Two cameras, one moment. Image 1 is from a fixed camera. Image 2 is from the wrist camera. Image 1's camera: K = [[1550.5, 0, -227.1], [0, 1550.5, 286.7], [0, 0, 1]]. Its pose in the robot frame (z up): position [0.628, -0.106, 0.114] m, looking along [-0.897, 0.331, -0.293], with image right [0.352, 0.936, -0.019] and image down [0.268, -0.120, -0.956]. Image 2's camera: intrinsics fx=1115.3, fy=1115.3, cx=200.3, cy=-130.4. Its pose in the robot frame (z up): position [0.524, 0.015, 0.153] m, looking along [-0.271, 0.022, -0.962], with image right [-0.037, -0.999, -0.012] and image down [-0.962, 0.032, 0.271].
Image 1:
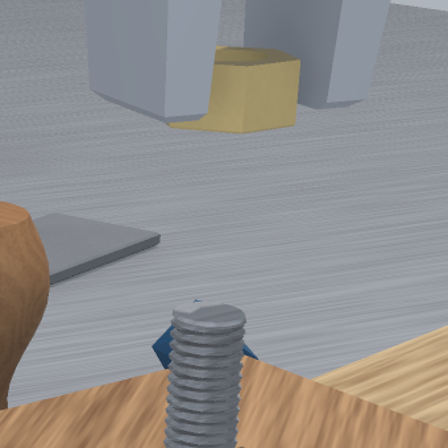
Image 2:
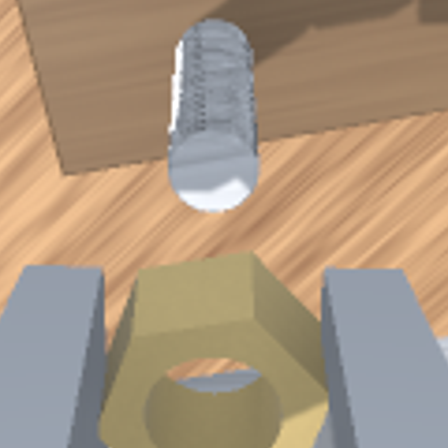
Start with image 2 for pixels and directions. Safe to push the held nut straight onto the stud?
Yes. It's lined up and straight, so slide it straight on.
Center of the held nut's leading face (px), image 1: [222, 120]
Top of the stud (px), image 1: [209, 311]
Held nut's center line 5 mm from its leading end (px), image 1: [224, 82]
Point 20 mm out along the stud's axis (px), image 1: [218, 167]
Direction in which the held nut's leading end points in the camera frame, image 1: [0.02, 0.96, 0.29]
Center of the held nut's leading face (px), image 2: [214, 340]
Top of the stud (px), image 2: [213, 173]
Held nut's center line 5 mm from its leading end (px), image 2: [213, 383]
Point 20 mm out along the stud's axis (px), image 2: [213, 294]
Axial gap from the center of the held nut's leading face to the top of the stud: 26 mm
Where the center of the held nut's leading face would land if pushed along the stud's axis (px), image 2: [214, 172]
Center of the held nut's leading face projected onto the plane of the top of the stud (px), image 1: [209, 312]
